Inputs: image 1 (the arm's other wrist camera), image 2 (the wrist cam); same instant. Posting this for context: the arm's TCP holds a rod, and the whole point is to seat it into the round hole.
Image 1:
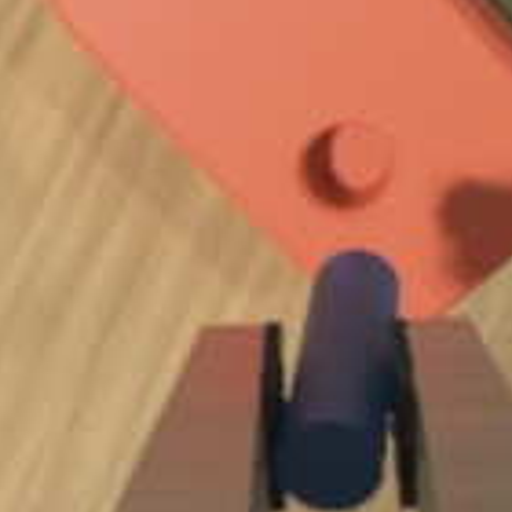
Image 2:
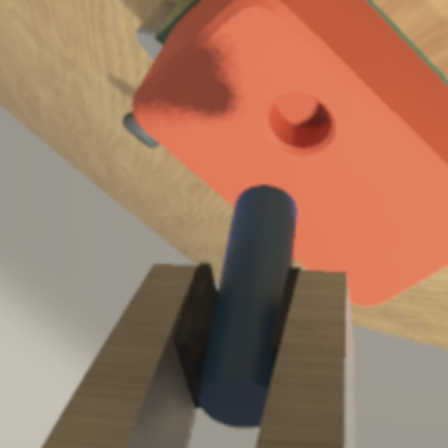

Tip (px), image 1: (356, 288)
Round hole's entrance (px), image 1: (348, 171)
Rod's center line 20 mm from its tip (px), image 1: (345, 362)
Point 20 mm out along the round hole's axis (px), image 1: (351, 224)
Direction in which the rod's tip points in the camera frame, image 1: [0.06, -0.28, 0.96]
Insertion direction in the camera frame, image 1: [-0.03, -0.27, 0.96]
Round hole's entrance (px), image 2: (298, 125)
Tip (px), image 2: (266, 210)
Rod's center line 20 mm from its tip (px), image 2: (254, 290)
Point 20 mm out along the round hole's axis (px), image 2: (281, 184)
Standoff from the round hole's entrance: 32.3 mm
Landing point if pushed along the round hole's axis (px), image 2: (296, 109)
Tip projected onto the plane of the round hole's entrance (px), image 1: (350, 194)
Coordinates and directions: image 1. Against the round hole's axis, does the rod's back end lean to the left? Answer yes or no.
Yes
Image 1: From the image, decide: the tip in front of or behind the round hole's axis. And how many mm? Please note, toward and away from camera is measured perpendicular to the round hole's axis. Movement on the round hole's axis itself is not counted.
3.7 mm behind
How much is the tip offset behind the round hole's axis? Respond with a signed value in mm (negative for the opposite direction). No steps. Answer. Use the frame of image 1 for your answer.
3.7
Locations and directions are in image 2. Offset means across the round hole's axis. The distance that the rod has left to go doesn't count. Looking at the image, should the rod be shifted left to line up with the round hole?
No
